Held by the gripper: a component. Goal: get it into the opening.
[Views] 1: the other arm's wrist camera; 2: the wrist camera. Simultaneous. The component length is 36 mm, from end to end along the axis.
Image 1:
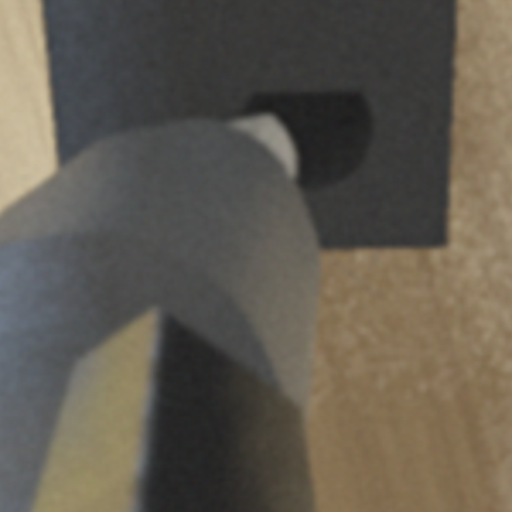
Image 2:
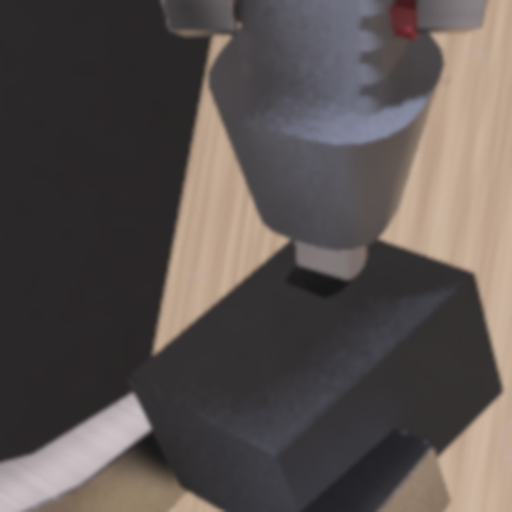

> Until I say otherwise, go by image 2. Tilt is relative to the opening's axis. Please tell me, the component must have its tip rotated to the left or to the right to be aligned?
To the right.
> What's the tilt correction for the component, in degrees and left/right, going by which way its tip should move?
12° right
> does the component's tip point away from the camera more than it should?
yes
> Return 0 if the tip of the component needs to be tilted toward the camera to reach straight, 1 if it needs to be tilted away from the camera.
0
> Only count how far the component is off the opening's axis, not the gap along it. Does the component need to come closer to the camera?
No.
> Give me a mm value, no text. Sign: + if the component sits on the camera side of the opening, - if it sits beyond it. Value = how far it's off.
3.4
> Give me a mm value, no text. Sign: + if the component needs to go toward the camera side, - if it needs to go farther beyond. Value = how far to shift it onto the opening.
-3.4
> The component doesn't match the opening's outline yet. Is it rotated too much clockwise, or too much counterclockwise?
It's rotated too much counterclockwise.
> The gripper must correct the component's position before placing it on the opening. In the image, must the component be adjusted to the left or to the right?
To the left
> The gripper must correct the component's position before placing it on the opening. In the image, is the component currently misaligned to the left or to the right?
To the right
